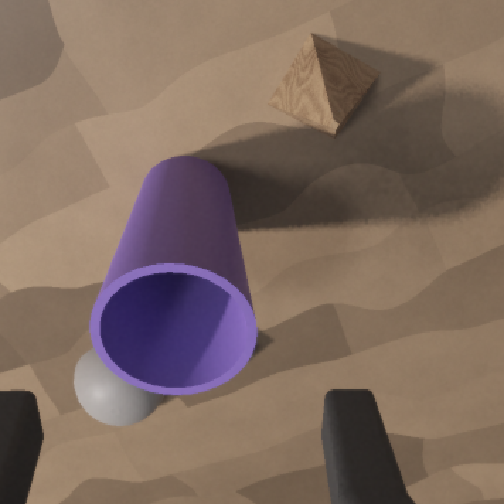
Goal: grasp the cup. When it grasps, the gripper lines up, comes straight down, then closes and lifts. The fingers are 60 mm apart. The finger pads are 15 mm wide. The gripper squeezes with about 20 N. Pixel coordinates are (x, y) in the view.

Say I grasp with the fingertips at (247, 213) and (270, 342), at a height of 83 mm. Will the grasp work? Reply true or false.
false
